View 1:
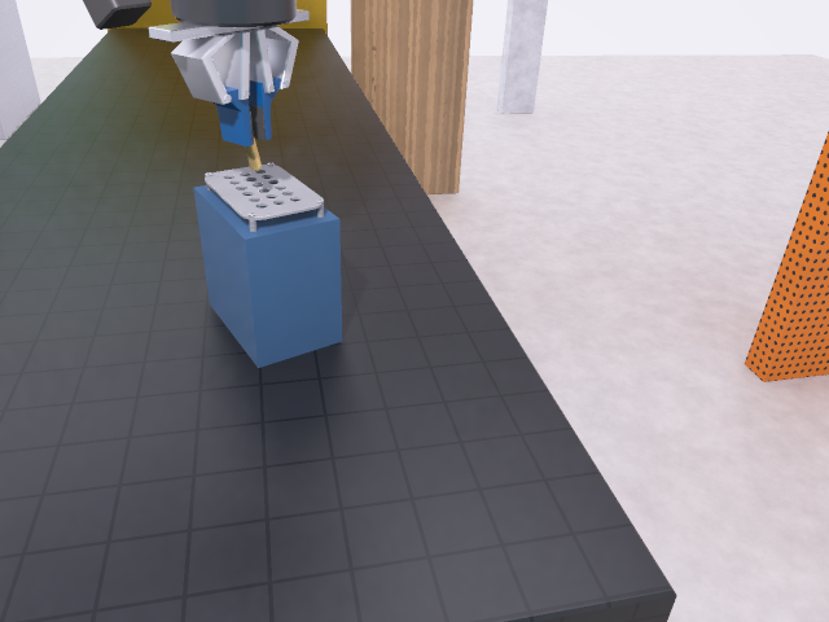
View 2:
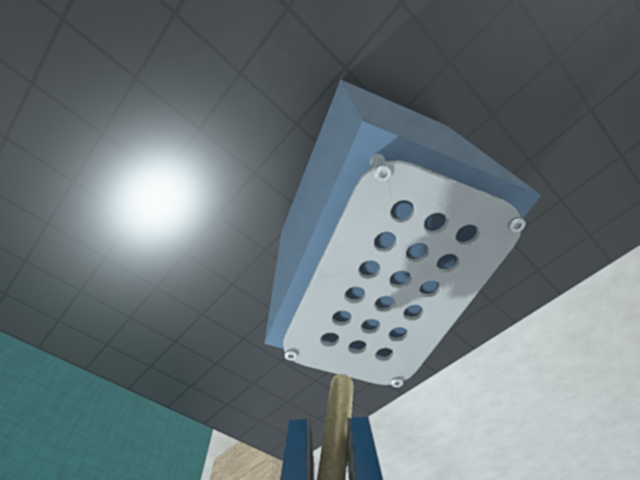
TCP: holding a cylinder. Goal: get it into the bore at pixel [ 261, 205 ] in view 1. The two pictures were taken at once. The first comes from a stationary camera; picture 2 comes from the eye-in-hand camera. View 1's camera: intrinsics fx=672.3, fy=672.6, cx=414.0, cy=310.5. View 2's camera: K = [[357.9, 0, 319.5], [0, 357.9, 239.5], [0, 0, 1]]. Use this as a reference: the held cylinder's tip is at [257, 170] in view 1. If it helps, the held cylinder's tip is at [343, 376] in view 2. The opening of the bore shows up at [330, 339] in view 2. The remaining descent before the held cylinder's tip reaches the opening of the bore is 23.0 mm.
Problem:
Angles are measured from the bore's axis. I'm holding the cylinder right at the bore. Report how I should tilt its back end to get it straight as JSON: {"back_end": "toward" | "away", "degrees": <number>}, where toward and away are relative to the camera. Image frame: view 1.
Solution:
{"back_end": "away", "degrees": 4}
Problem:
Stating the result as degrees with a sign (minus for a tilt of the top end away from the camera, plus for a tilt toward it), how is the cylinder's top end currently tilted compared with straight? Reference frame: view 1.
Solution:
+4°
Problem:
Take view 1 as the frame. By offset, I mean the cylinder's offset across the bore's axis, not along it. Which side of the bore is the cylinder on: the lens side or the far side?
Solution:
the far side
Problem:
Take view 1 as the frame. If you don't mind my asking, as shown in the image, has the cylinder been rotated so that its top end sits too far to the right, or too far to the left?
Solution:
Its top end sits 9° too far to the left.
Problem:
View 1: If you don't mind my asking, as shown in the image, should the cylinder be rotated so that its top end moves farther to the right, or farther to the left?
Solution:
Its top end should move 9° farther to the right.
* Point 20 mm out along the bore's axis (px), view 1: [259, 178]
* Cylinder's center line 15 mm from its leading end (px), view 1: [251, 150]
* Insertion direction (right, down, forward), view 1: [-0.04, 0.85, 0.52]
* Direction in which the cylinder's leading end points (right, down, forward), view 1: [0.10, 0.79, 0.61]
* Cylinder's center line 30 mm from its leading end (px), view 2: [333, 461]
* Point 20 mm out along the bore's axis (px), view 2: [332, 380]
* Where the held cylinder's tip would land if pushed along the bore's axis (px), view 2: [338, 329]
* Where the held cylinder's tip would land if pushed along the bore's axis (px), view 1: [259, 201]
